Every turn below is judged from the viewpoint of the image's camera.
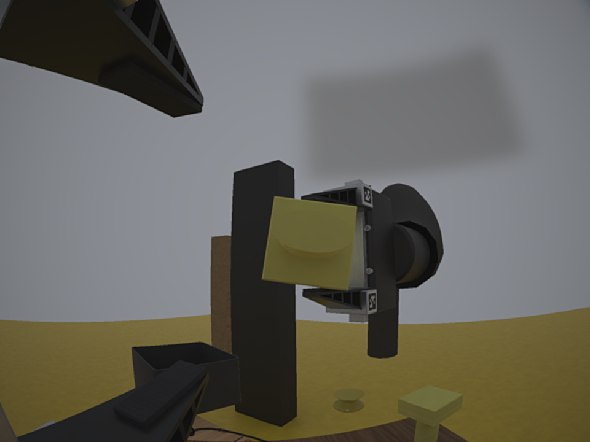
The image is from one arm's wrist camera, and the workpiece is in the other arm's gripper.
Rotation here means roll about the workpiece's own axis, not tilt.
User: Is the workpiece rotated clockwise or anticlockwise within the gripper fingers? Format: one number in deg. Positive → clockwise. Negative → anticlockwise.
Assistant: 8
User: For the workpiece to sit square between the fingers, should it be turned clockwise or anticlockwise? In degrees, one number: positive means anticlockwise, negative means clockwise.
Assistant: 8
